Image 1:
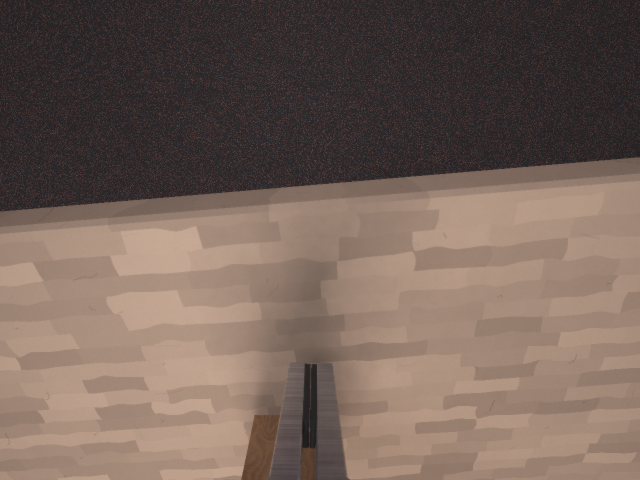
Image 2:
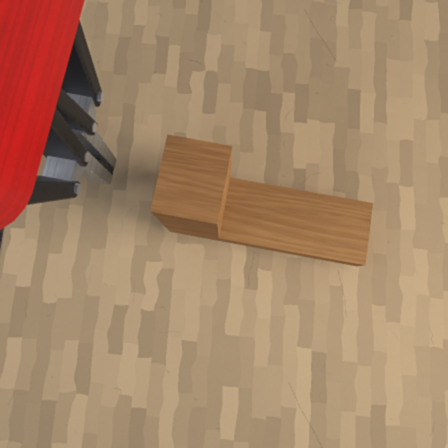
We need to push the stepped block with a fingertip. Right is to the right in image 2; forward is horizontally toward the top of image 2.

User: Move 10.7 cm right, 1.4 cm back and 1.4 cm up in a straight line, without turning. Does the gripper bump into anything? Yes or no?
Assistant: Yes
